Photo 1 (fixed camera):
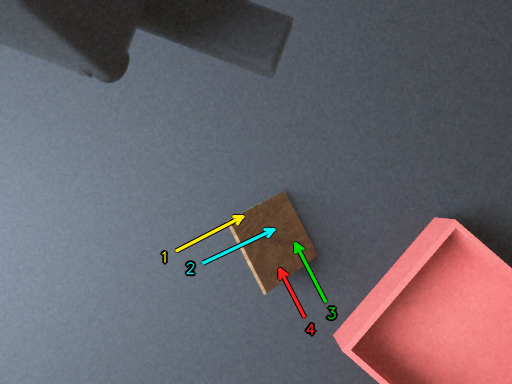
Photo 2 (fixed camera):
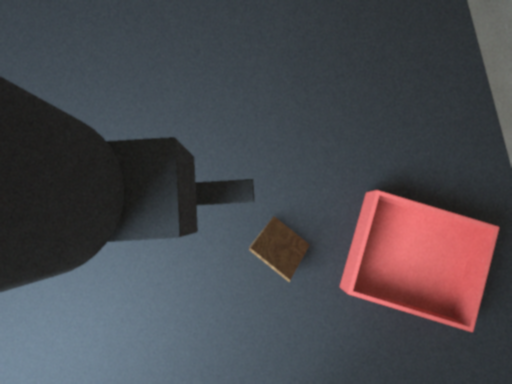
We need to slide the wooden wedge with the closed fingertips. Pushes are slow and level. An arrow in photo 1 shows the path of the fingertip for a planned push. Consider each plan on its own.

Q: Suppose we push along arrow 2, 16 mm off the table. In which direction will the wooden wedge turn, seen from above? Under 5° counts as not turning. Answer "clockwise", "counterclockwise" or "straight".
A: clockwise

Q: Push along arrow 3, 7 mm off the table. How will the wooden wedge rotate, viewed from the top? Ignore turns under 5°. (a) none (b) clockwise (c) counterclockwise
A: c
